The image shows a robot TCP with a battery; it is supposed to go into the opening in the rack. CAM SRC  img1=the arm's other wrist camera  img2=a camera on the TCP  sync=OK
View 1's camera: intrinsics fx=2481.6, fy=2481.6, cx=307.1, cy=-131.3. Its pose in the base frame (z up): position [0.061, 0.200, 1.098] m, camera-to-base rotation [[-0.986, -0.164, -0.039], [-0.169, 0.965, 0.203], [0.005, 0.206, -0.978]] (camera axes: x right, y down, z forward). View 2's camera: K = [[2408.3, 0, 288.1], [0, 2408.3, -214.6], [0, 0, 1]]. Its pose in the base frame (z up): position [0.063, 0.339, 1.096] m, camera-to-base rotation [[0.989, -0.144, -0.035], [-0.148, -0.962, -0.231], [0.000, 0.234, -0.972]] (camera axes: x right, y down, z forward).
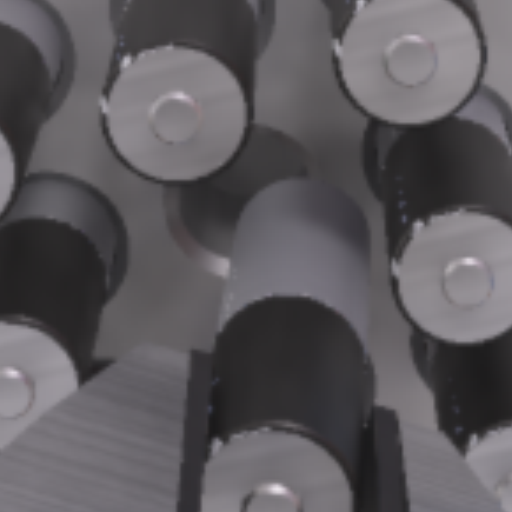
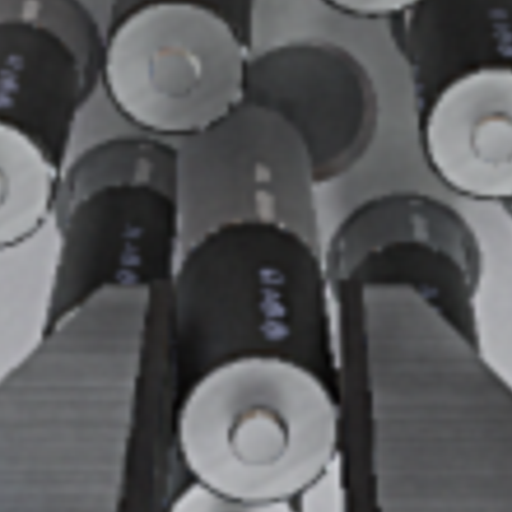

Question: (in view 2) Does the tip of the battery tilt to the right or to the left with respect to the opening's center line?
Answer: Left
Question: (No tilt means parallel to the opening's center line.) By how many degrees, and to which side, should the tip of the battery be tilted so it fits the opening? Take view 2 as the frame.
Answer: 2.3° to the right
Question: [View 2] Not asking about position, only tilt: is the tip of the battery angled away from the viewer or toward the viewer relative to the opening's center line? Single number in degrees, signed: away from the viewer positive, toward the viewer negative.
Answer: +1.1
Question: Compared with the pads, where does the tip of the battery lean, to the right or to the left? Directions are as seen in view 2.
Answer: Left
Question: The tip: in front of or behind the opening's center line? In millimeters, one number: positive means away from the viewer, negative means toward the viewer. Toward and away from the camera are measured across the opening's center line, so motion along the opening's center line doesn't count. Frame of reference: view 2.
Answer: +1.4
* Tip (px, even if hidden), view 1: (303, 241)
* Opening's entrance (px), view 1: (245, 201)
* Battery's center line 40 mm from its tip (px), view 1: (276, 475)
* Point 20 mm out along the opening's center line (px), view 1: (239, 295)
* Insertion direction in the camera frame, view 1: [0.00, -0.21, 0.98]
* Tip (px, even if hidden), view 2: (242, 165)
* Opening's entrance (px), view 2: (298, 111)
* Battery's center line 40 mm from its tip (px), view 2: (256, 400)
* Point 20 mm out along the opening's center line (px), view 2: (299, 209)
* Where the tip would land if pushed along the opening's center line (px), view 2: (244, 125)
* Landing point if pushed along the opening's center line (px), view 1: (302, 203)
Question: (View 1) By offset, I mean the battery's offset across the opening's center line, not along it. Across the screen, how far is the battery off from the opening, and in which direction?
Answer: 4.6 mm to the right
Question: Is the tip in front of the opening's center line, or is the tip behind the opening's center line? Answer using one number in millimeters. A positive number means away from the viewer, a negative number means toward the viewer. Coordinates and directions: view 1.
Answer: +0.1
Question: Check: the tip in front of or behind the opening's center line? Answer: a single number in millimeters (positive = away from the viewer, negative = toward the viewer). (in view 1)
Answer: +0.1
